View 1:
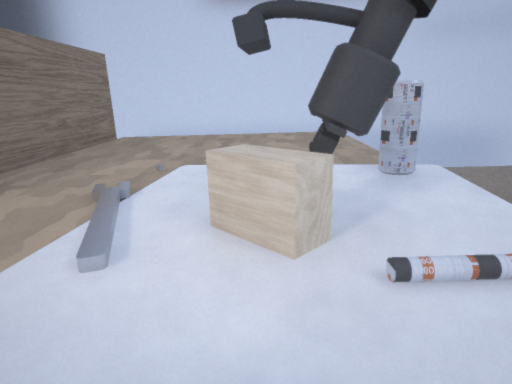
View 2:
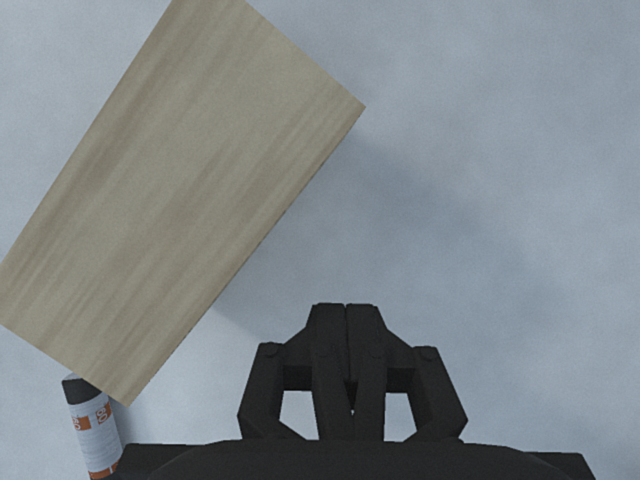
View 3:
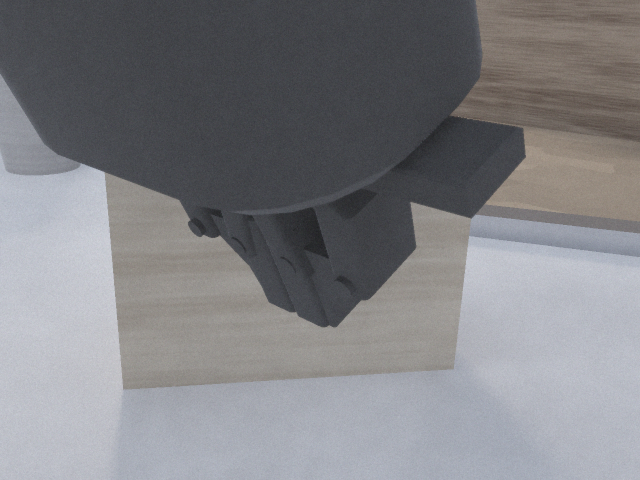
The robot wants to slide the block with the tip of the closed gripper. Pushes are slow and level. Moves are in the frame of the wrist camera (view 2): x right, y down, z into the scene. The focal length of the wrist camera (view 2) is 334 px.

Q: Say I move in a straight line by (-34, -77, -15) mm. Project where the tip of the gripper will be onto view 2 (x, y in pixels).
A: (235, 78)

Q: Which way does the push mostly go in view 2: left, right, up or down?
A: up

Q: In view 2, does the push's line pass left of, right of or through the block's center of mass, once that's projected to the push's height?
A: Right of it

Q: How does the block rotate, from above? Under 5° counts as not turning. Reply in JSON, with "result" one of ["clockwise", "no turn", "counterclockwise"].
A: {"result": "counterclockwise"}

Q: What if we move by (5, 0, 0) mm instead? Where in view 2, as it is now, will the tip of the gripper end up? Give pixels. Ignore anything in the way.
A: (358, 318)

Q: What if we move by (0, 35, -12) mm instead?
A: (346, 437)
